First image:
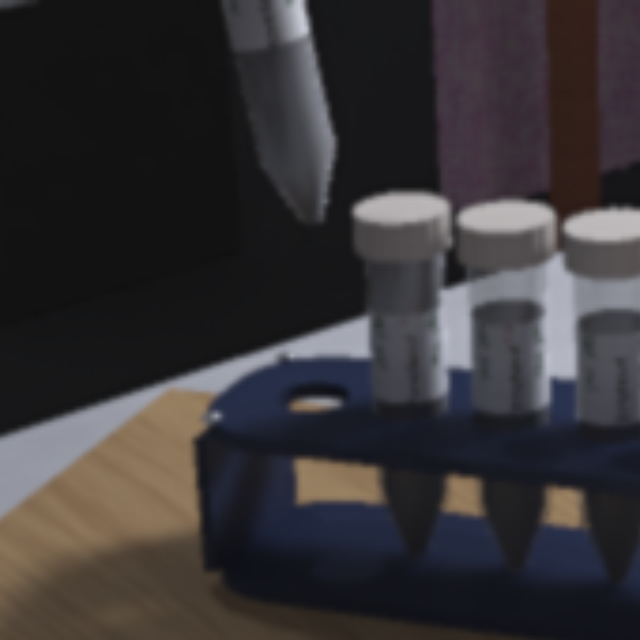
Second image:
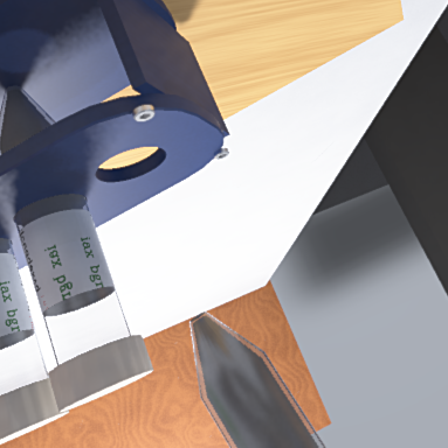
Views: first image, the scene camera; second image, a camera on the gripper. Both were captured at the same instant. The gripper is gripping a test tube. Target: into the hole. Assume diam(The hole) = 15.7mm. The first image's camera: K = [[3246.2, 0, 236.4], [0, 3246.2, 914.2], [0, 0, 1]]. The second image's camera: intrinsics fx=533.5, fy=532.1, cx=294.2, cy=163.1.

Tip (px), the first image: [312, 221]
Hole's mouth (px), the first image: [312, 396]
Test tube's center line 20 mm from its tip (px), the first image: [290, 124]
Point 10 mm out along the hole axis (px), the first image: [309, 350]
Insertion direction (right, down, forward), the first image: [0.07, 0.87, 0.50]
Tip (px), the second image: [197, 316]
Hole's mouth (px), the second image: [131, 165]
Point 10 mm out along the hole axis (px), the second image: [147, 205]
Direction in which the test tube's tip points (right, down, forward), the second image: [-0.57, -0.76, 0.29]
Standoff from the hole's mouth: 35.5 mm
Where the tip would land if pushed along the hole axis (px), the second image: [141, 169]
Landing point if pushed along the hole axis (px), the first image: [322, 388]
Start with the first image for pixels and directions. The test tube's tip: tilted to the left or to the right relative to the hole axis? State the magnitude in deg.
9 degrees right
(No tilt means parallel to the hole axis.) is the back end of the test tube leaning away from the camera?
yes
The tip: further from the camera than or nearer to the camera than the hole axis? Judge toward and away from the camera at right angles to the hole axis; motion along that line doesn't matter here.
Further
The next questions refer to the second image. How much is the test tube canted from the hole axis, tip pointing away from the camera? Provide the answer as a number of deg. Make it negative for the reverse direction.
4
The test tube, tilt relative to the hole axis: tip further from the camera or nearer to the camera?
Further
